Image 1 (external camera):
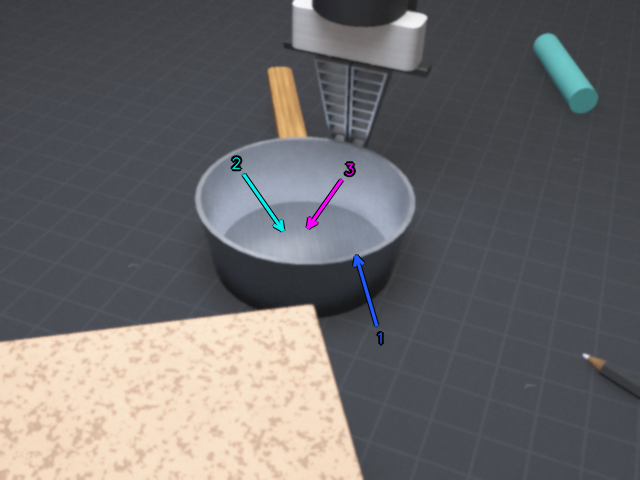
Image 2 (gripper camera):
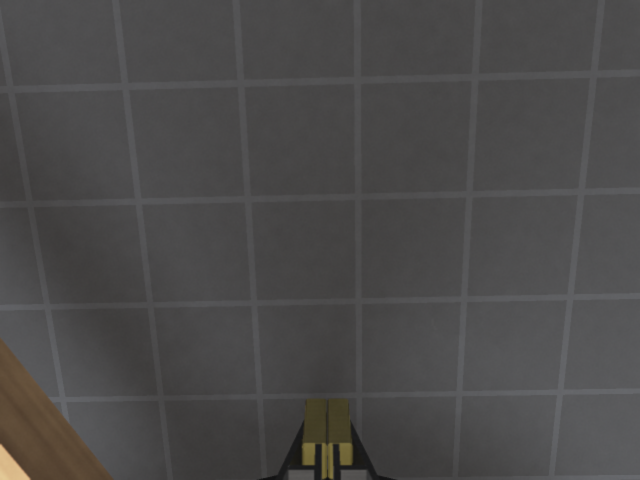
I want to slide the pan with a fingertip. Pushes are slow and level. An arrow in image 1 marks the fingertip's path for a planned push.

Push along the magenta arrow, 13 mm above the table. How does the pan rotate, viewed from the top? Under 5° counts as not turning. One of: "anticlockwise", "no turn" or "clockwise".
no turn

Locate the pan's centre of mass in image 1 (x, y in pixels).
(303, 226)
